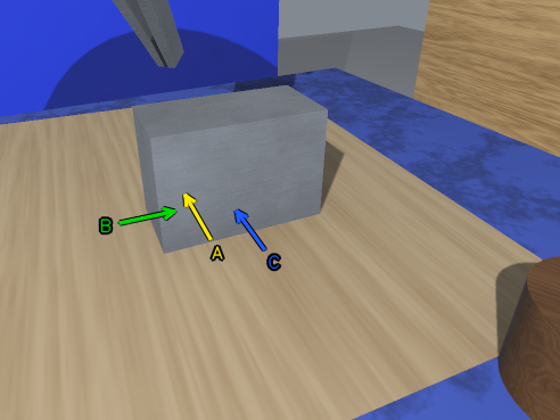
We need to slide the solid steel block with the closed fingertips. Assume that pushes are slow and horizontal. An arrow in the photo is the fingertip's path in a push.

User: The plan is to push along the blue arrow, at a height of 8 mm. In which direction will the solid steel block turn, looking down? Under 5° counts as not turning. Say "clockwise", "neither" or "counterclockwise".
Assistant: neither
